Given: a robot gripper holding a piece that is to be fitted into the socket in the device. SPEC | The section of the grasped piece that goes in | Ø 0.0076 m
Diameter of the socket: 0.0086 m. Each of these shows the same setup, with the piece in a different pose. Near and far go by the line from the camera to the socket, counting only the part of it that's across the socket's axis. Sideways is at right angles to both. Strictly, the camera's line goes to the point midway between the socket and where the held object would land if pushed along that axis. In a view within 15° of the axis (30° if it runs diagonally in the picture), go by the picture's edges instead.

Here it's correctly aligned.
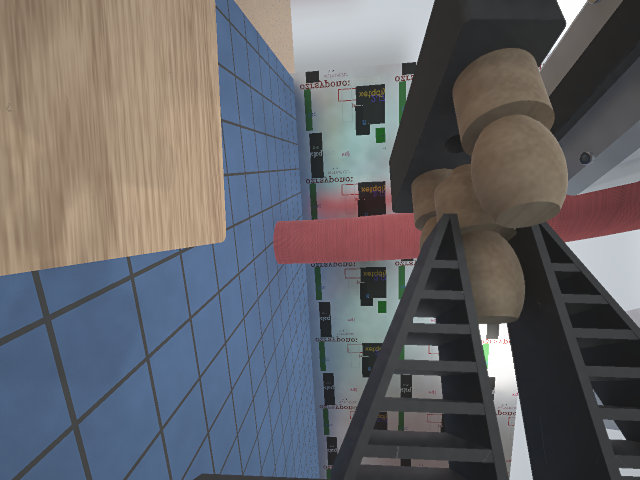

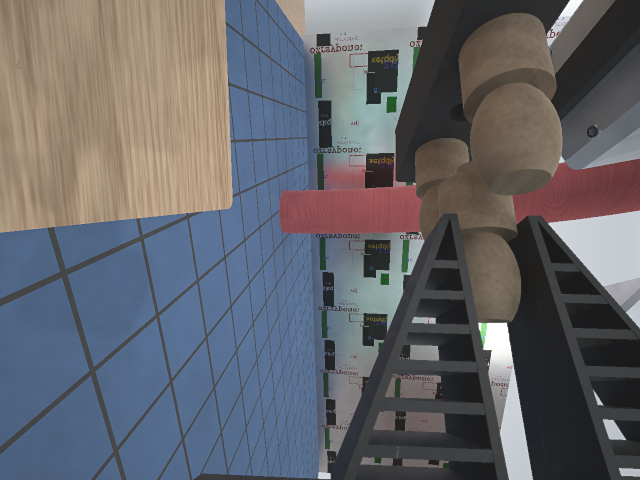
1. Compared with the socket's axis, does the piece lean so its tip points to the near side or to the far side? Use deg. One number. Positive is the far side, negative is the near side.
-0.2
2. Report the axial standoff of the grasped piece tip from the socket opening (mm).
19.4 mm
